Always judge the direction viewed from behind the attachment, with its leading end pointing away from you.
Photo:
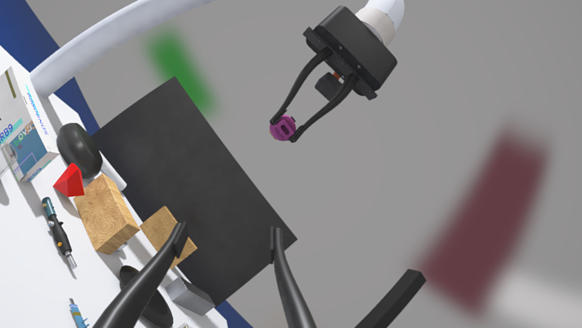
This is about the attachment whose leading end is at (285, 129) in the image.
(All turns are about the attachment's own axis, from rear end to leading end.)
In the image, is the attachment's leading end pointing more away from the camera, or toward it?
toward
